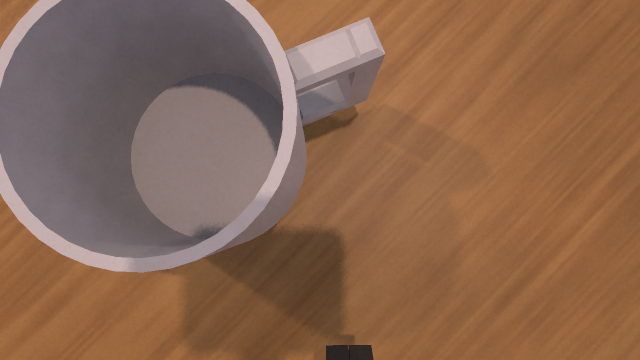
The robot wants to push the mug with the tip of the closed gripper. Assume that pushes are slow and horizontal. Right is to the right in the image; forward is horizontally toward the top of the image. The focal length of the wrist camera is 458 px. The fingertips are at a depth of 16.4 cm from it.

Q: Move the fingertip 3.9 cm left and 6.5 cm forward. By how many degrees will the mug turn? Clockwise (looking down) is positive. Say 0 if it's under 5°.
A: 0

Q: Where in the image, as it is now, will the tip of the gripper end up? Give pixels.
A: (241, 177)

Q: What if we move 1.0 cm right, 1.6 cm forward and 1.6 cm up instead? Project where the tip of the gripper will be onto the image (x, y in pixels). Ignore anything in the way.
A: (380, 324)

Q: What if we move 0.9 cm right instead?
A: (372, 359)
